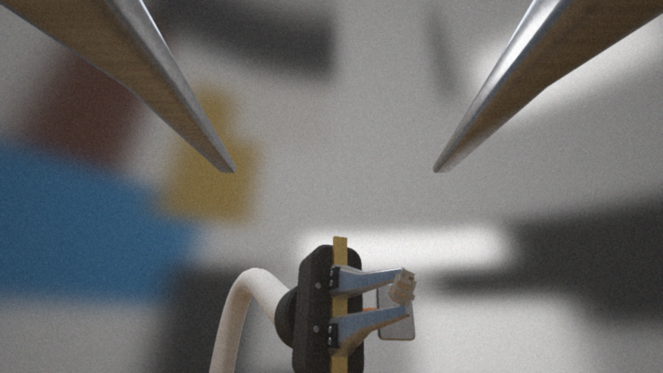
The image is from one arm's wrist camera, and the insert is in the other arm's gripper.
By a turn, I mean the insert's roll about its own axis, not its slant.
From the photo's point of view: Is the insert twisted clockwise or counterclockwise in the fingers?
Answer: clockwise
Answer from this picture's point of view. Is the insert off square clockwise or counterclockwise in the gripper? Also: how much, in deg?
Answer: clockwise, 25°
